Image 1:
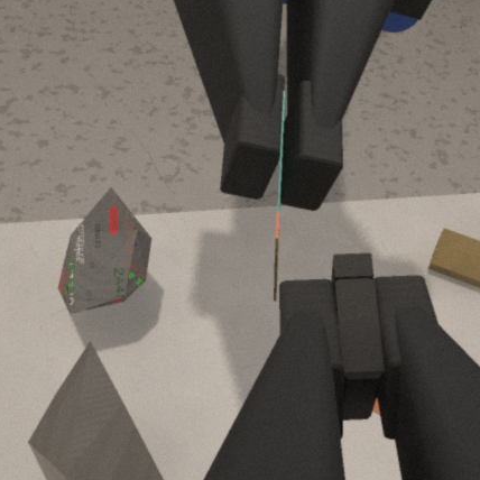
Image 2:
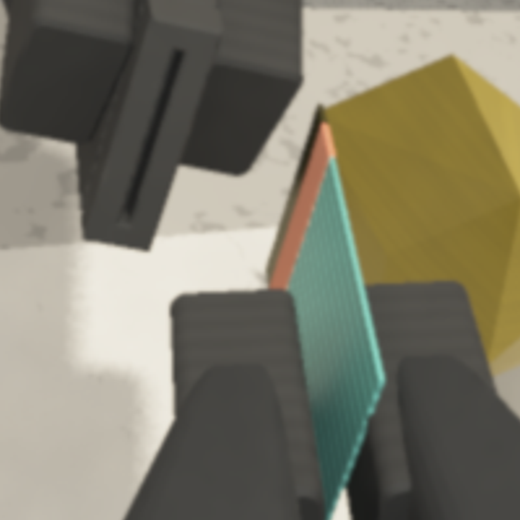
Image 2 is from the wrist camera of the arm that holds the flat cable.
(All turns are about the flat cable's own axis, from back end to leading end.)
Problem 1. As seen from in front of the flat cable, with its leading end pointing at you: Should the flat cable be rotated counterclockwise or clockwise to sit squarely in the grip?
clockwise
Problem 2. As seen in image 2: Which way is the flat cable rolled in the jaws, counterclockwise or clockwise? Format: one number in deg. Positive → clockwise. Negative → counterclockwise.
15
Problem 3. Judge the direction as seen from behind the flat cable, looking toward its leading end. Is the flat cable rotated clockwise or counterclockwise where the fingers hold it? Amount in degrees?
clockwise, 15 degrees
